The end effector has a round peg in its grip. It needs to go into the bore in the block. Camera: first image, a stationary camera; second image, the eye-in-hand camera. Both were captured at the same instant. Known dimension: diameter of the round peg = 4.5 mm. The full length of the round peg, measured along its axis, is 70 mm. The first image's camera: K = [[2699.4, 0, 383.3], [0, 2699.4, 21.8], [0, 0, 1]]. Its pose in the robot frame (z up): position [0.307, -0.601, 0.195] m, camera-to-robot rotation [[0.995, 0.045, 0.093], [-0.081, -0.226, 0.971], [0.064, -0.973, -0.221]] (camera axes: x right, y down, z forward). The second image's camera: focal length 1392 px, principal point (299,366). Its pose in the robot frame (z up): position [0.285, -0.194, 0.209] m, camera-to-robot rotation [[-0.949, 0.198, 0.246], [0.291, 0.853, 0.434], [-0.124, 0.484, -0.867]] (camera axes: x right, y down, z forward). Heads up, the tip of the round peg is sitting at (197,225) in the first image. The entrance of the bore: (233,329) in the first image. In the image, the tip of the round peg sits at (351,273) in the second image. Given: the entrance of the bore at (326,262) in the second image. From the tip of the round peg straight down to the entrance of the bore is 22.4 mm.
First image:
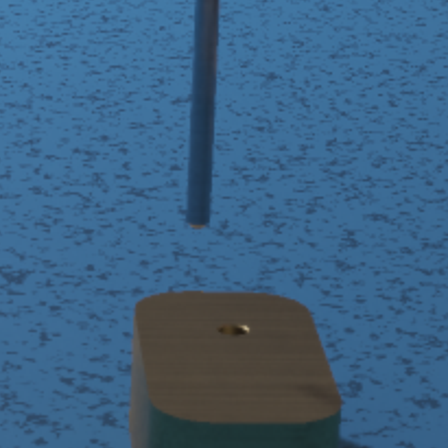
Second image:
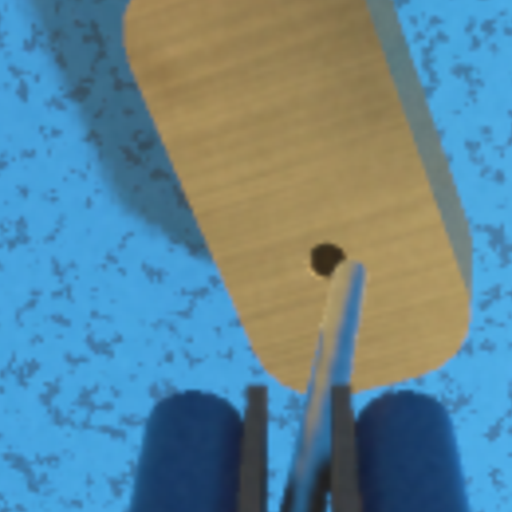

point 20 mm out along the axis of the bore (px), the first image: (238,228)
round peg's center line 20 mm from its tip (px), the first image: (202,120)
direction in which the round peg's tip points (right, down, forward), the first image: [-0.06, 0.97, 0.23]
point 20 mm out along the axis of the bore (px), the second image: (311,324)
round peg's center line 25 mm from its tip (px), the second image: (332,366)
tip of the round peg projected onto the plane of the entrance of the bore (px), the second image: (365,207)
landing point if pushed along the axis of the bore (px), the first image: (191,340)
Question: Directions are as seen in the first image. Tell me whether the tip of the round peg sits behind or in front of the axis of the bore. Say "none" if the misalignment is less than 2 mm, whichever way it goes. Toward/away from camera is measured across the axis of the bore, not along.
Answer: in front
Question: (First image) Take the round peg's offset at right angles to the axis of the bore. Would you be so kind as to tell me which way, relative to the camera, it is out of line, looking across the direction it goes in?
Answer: Toward the camera
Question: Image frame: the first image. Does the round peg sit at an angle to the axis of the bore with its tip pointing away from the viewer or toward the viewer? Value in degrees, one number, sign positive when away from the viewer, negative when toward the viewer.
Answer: 0
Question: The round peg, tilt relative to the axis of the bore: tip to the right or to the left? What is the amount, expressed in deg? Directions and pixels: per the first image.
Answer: 0 deg
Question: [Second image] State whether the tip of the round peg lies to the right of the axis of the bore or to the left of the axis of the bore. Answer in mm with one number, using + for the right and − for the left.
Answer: 3.6
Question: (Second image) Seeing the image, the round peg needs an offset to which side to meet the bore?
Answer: The left
